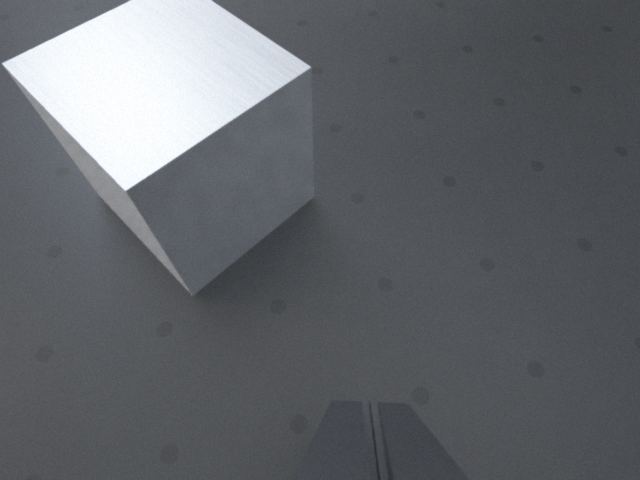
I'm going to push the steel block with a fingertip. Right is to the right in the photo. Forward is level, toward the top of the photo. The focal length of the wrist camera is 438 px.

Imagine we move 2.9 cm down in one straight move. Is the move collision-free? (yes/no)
yes

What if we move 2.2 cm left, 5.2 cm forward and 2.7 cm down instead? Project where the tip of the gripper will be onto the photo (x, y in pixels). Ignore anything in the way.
(285, 257)

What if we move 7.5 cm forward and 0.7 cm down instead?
(353, 163)

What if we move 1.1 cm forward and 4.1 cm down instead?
(353, 396)

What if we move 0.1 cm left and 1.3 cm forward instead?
(361, 349)

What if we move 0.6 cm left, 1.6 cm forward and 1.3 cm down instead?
(336, 353)

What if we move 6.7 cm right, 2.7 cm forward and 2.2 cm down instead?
(584, 324)

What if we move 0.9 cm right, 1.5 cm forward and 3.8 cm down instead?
(382, 381)
